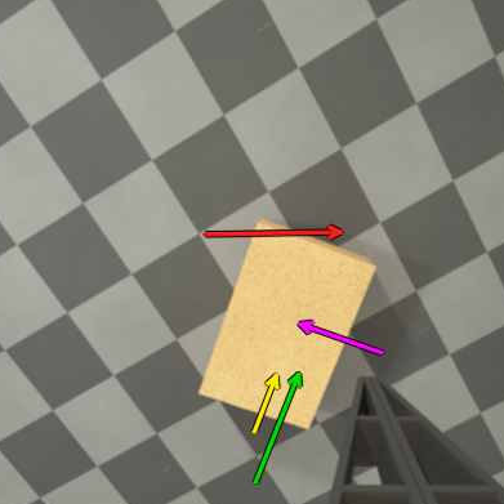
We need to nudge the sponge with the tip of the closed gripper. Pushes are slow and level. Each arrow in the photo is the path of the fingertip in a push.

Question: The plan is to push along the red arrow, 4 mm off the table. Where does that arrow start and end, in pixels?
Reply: From [206, 234] to [340, 232]

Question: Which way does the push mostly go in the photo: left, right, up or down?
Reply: right

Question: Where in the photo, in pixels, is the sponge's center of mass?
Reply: [285, 324]

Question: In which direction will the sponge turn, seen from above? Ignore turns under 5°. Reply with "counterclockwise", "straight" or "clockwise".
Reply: clockwise
